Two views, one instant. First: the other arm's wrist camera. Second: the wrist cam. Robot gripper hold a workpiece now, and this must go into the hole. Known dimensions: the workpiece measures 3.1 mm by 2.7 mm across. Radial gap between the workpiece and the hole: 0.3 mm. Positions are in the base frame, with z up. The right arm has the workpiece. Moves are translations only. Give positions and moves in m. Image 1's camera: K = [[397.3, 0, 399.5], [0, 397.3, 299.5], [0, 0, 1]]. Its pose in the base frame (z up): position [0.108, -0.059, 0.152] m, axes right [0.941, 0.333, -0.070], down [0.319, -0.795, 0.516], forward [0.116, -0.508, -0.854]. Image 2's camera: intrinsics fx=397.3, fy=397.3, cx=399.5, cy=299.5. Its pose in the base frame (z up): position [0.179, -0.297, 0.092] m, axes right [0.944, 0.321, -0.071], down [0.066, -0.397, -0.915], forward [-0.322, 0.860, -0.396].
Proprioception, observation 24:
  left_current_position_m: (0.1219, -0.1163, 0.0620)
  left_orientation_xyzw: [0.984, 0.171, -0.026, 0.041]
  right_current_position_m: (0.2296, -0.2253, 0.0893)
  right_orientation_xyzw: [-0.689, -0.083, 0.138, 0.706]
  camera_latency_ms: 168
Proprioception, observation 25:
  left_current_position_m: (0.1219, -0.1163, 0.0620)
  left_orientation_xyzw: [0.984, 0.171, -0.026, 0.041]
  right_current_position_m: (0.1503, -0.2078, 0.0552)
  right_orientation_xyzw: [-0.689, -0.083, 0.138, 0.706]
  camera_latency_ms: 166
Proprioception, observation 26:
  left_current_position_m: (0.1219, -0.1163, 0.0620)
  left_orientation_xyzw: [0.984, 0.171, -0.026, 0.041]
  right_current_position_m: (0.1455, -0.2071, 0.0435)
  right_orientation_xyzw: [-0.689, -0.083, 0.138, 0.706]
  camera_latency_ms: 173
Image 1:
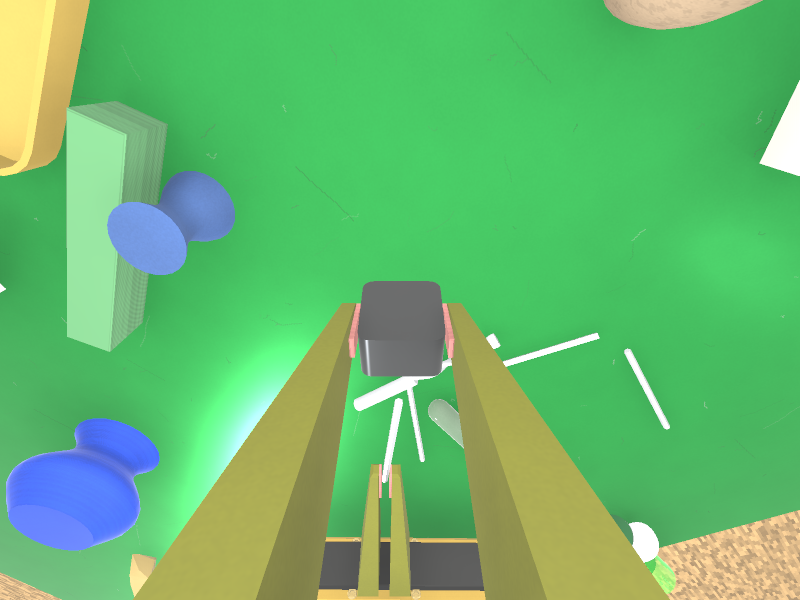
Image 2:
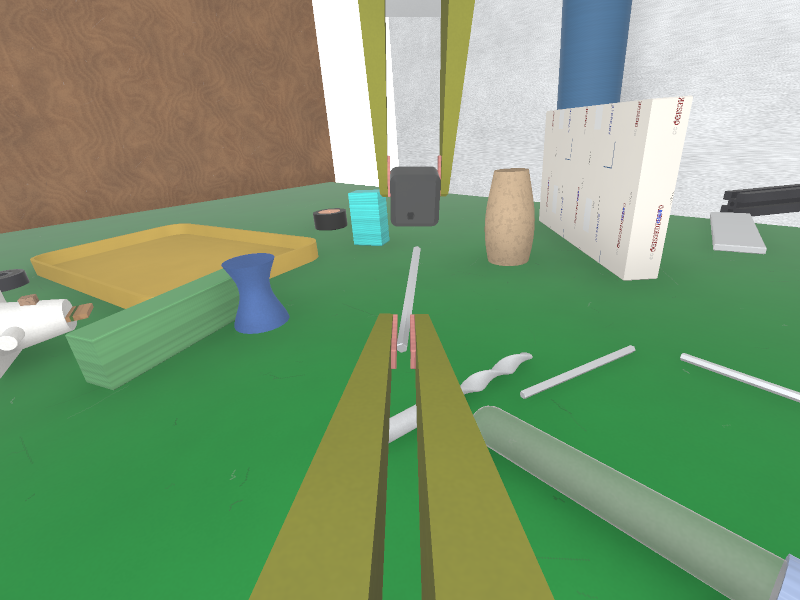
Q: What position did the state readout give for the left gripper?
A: (0.1219, -0.1163, 0.0620)

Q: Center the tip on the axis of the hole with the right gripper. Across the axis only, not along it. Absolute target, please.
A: (0.1446, -0.2075, 0.0440)

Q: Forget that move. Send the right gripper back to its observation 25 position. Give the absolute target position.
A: (0.1503, -0.2078, 0.0552)

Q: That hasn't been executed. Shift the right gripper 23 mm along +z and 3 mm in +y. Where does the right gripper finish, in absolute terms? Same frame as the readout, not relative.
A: (0.1455, -0.2041, 0.0665)
